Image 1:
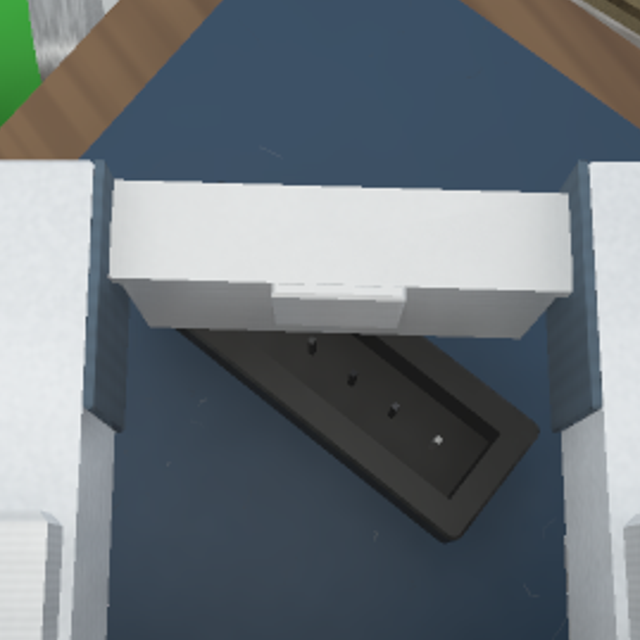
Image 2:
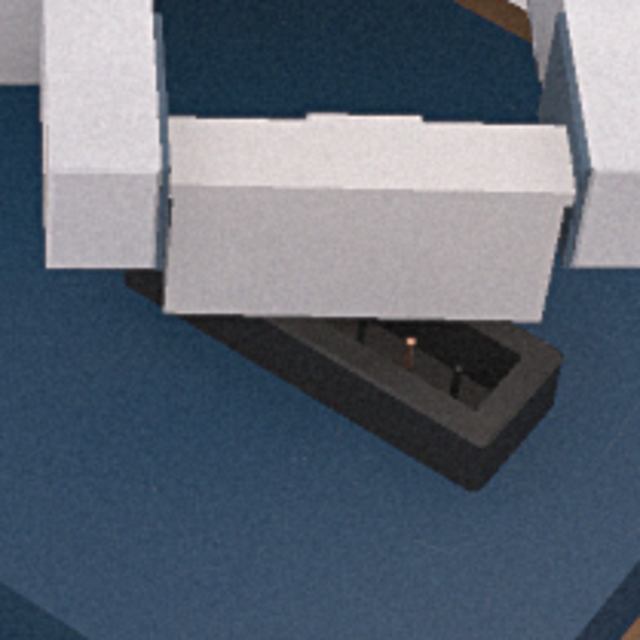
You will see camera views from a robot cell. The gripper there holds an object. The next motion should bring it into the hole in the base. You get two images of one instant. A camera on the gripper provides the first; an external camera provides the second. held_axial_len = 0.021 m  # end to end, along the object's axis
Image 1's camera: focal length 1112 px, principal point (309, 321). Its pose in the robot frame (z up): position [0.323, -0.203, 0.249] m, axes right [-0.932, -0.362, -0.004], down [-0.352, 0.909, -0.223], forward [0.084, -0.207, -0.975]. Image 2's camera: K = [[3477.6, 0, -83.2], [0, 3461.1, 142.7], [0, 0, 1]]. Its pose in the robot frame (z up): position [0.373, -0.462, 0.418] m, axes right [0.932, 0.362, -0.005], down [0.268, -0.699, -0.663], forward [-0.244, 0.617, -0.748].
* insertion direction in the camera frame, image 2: [0.01, 0.66, 0.75]
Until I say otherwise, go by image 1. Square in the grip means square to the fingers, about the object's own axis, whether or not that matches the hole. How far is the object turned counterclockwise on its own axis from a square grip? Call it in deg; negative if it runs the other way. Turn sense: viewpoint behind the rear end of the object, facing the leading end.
-1.8
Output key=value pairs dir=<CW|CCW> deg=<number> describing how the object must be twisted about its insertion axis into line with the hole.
dir=CW deg=37.0
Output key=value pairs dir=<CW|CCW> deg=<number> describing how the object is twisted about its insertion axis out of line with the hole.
dir=CCW deg=37.0
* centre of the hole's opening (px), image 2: (342, 291)
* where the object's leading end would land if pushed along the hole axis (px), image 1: (334, 309)
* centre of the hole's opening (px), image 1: (333, 353)
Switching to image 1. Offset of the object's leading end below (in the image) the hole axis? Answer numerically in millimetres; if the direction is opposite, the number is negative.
-5
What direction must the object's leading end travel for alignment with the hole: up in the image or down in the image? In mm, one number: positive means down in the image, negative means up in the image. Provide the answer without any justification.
5
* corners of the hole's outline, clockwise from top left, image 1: (222, 216), (501, 433), (449, 500), (170, 277)
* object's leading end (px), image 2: (349, 287)
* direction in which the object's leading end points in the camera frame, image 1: [0.00, 0.22, 0.97]
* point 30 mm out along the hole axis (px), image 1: (339, 285)
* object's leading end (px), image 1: (335, 294)
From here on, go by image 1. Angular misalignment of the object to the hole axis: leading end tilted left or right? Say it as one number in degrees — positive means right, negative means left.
0.0
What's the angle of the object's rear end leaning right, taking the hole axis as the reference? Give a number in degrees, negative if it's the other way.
0.0
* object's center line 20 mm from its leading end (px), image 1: (340, 238)
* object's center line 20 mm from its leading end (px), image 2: (367, 162)
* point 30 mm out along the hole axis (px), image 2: (367, 104)
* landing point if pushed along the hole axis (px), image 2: (344, 328)
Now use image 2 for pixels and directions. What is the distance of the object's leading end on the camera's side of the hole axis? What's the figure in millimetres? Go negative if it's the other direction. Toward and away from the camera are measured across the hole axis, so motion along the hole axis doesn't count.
5
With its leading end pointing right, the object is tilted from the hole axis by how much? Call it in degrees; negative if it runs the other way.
0.0
